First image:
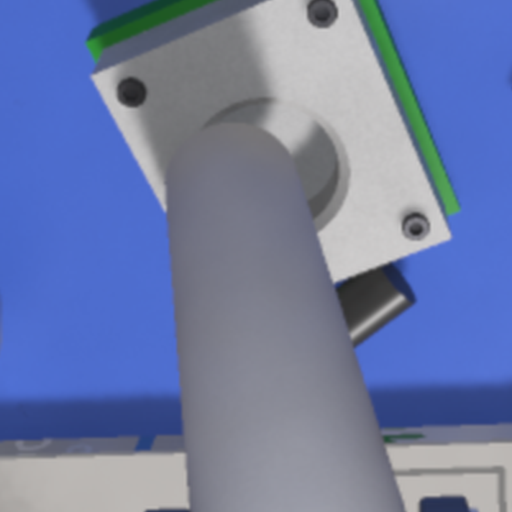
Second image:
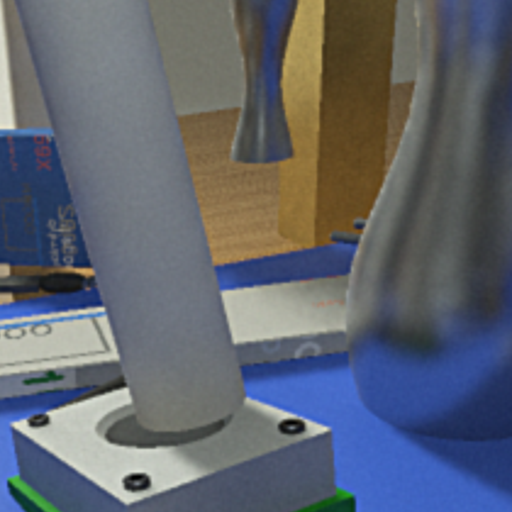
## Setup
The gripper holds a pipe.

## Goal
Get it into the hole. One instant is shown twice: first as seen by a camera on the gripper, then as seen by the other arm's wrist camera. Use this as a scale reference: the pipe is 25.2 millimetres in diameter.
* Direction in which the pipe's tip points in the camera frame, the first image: [-0.15, -0.48, 0.87]
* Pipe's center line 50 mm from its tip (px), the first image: (257, 318)

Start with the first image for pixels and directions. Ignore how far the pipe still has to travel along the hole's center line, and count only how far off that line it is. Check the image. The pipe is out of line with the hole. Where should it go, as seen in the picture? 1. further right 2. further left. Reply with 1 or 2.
1

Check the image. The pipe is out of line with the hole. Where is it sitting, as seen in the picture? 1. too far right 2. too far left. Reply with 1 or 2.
2
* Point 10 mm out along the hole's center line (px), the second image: (157, 379)
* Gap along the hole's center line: 1.9 mm
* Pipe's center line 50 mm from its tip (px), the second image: (133, 194)

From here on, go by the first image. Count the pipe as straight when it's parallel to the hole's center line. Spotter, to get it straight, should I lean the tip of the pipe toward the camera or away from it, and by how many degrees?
Toward the camera, 1.8°

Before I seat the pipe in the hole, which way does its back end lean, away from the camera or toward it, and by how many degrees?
Toward the camera, by 1.8 degrees.
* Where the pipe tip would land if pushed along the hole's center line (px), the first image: (232, 181)

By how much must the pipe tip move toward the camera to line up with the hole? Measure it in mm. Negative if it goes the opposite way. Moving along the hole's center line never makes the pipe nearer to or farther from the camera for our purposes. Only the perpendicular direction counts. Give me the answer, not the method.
2.1

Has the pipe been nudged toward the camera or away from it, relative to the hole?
Away from it
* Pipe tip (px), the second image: (190, 406)
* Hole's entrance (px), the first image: (268, 174)
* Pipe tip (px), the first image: (231, 185)
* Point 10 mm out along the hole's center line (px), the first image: (266, 197)
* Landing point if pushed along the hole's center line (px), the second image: (191, 413)
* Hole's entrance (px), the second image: (162, 420)

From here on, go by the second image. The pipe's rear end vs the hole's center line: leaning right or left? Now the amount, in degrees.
Left, 7.7°

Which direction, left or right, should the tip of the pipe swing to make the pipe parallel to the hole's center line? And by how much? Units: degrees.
Left, 7.7°
